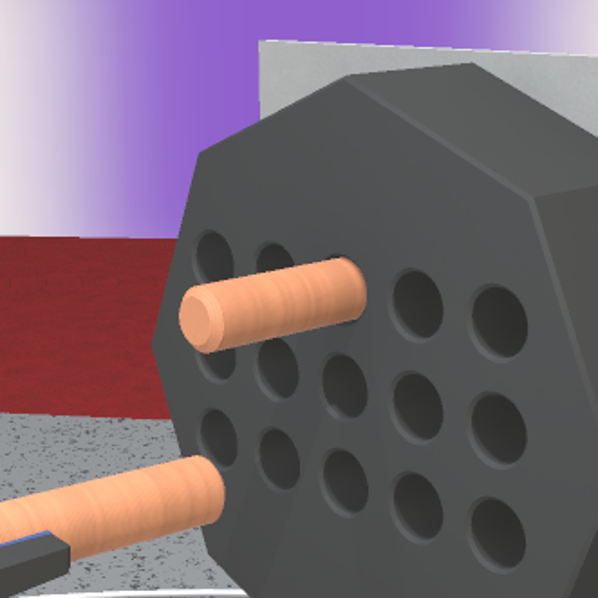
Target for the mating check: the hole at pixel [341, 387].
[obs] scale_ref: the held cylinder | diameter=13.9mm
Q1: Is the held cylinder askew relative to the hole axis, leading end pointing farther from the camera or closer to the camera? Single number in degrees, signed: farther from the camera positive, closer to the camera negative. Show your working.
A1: Leading end at (209, 487)
30 mm back along its center line: (88, 518)
If it were straight, that would be at (88, 523)
The difference has a component of 1.2 px closer to the camera
At about 2.81 px/mm, that's 1.2 / 2.81 = 0.4 mm
Its back end leans asin(0.4 / 30) = 1° that way, so its leading end points farther from the camera
So: 1
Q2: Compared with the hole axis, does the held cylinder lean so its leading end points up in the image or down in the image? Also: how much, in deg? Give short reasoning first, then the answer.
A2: Leading end at (209, 487)
30 mm back along its center line: (88, 518)
If it were straight, that would be at (88, 523)
The difference has a component of 4.6 px up in the image
At about 5.3 px/mm, that's 4.6 / 5.3 = 0.9 mm
Its back end leans asin(0.9 / 30) = 2° that way, so its leading end points down in the image
So: Down, 2°
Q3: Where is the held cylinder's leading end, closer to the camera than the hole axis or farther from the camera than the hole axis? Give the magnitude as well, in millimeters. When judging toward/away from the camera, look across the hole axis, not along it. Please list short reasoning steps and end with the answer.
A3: Leading end at (209, 487), hole at (341, 387)
Gap along the axis ≈ 43.0 mm
Pushed straight in, it lands at (360, 442)
Its miss has a component of 2.4 px closer to the camera
Scale that way ≈ 3.05 px/mm
Offset = 2.4 / 3.05 = 0.8 mm
So: Closer, 0.8 mm
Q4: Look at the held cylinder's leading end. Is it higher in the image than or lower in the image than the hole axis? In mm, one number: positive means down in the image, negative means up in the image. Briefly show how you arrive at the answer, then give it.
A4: Leading end at (209, 487), hole at (341, 387)
Gap along the axis ≈ 43.0 mm
Pushed straight in, it lands at (360, 442)
Its miss has a component of 58.3 px down in the image
Scale that way ≈ 4.59 px/mm
Offset = 58.3 / 4.59 = 12.7 mm
So: 12.7
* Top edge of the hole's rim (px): (332, 356)
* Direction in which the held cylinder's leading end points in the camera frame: [0.77, -0.09, 0.63]
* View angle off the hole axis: 48°
